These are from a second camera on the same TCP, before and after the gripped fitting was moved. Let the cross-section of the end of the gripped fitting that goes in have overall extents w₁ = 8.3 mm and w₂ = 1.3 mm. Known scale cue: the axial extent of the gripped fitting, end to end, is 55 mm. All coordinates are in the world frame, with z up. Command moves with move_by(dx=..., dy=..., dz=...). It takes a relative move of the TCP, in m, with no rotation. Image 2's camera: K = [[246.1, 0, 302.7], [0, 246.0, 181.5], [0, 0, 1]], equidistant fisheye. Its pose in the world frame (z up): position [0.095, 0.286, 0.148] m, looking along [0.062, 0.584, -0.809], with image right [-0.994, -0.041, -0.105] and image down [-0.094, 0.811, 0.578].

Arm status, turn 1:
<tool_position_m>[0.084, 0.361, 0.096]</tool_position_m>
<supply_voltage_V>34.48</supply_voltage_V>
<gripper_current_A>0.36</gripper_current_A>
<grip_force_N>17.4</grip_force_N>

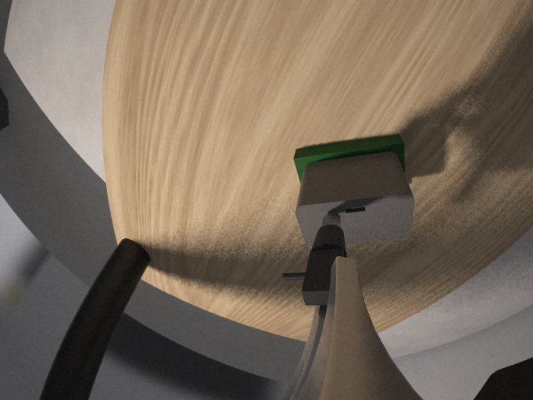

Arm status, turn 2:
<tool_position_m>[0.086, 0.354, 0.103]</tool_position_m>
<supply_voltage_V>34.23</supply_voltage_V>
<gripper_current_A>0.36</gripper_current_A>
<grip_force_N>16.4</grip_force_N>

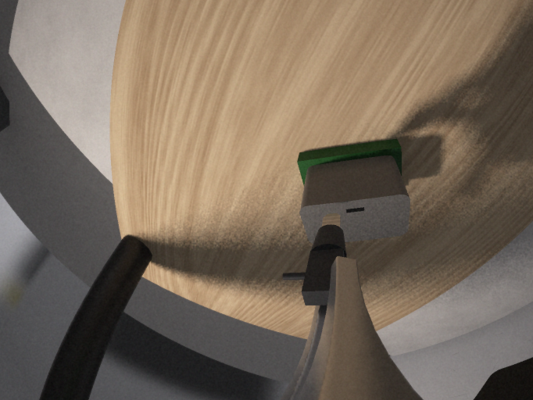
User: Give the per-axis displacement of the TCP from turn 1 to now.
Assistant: [0.002, -0.007, 0.007]
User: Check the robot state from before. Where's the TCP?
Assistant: [0.086, 0.354, 0.103]
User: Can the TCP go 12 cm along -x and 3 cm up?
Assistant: move_by(dx=-0.120, dy=0.000, dz=0.030)
